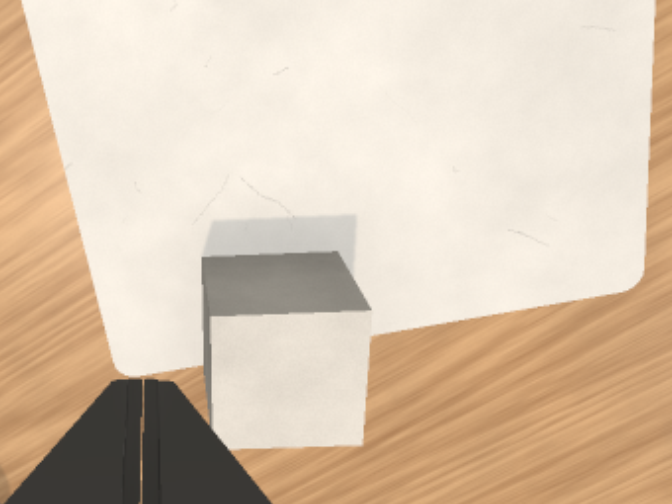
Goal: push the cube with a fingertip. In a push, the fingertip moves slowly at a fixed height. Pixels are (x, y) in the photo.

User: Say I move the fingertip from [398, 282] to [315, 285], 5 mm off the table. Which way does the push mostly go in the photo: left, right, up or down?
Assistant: left

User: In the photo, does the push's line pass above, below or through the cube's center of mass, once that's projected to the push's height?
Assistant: Above it

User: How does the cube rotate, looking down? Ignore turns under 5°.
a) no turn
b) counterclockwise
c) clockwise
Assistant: b
